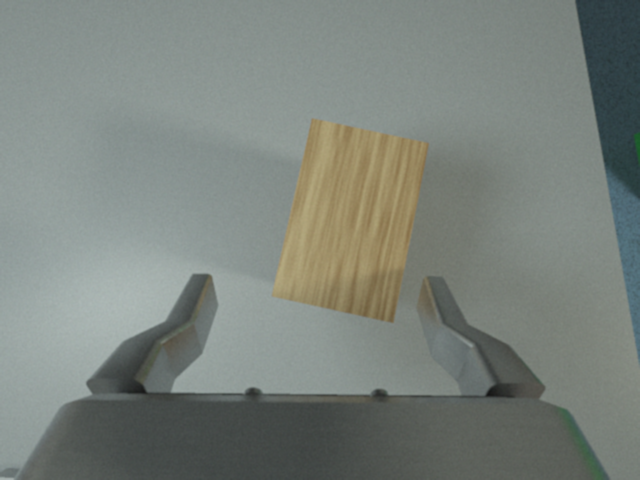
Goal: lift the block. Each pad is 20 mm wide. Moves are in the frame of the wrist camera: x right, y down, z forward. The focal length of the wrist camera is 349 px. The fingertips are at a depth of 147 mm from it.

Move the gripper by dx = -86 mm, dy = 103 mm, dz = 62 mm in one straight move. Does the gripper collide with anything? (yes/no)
yes

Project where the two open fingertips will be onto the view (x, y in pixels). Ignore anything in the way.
(102, 448) and (246, 449)

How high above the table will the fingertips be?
12 mm

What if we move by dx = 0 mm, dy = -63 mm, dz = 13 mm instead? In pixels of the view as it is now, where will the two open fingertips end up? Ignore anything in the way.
(224, 149) and (411, 152)

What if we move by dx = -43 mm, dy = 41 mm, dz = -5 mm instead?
(106, 394) and (317, 396)

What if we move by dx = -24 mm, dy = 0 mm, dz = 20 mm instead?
(178, 285) and (357, 287)

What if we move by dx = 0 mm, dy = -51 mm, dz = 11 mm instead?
(222, 175) and (412, 178)

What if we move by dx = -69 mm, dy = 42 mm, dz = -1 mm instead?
(48, 392) and (254, 394)

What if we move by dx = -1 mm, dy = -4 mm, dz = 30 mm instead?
(231, 274) and (400, 276)

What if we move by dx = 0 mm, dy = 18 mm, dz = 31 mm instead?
(233, 317) and (401, 319)
